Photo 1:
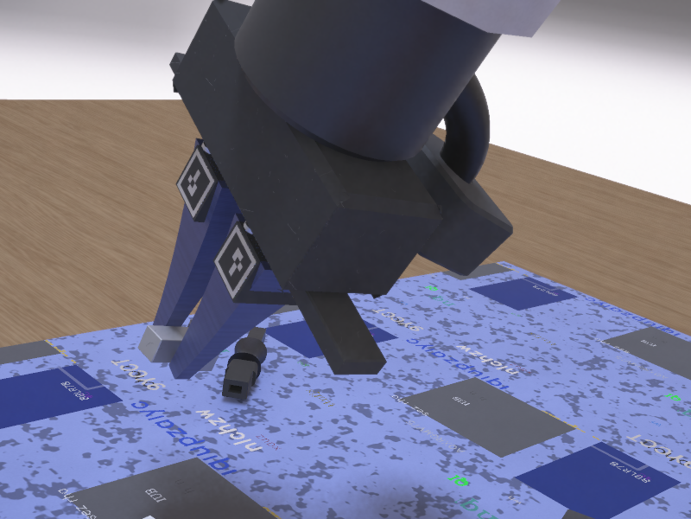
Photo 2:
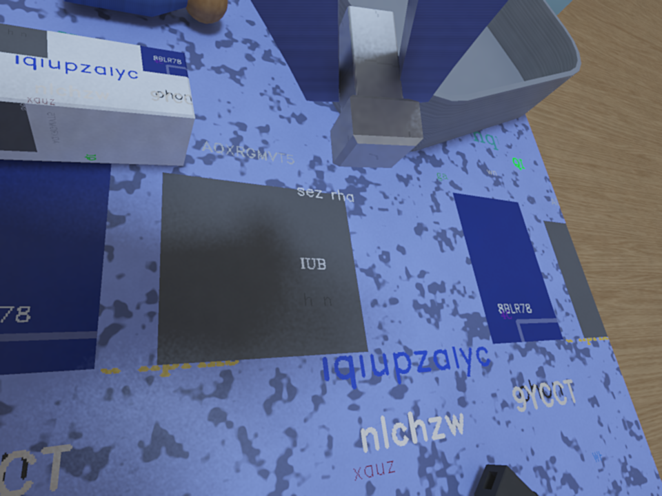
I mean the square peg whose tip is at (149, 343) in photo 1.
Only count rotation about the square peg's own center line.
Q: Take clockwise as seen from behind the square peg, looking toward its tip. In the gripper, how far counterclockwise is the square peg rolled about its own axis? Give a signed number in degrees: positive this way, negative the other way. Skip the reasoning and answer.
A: -17
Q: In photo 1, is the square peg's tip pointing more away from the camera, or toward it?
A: toward
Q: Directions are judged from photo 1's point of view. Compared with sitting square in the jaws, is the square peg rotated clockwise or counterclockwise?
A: counterclockwise
